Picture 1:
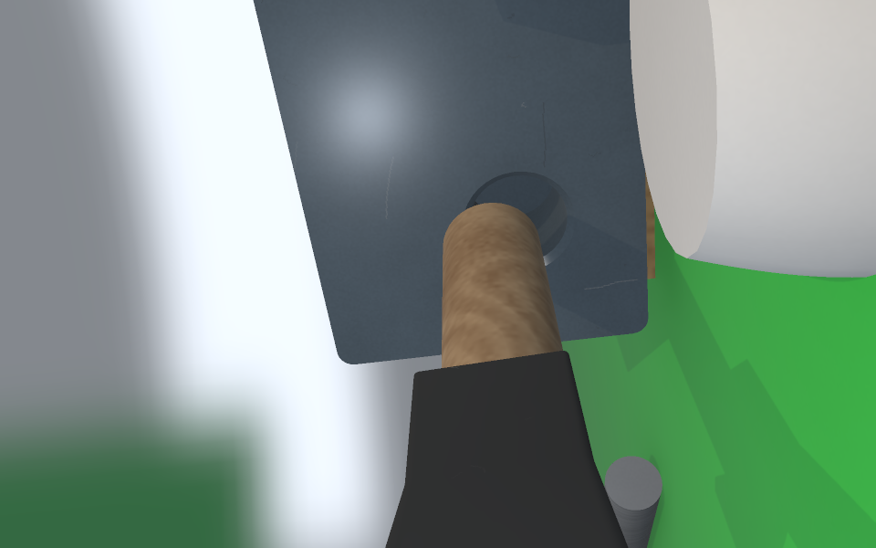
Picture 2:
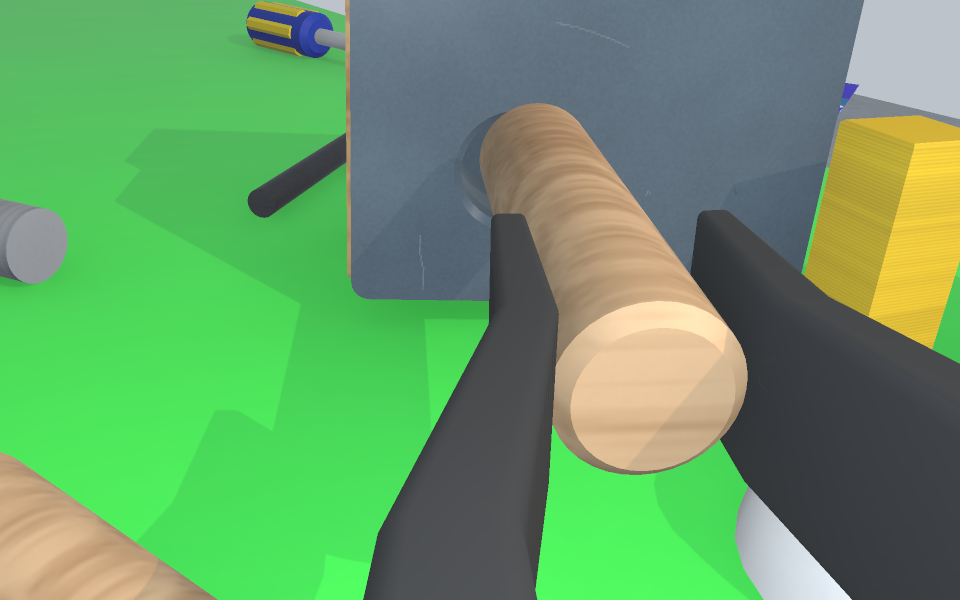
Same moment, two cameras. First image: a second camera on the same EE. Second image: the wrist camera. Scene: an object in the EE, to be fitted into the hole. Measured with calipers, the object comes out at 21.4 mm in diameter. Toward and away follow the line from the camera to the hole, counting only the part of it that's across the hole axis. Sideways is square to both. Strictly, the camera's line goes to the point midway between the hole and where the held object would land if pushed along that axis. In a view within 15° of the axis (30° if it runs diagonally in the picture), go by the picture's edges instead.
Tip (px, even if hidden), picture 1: (490, 242)
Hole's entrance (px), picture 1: (519, 223)
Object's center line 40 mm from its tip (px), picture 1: (500, 343)
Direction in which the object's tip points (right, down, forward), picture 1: [0.00, -0.49, 0.87]
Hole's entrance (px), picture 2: (517, 173)
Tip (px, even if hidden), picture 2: (533, 155)
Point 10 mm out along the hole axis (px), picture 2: (523, 188)
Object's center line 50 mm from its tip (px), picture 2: (581, 254)
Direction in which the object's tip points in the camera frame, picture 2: [-0.08, -0.43, 0.90]
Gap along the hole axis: 11 mm
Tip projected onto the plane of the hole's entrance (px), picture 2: (526, 140)
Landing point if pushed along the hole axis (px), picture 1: (488, 222)

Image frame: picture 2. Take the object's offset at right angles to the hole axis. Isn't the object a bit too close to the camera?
Yes

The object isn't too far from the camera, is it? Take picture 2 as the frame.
No, it isn't.

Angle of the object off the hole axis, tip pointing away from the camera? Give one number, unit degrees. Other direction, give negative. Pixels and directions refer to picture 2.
0.1

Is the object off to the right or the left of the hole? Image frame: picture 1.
It's off to the left.

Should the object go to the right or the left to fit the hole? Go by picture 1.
It should go to the right.
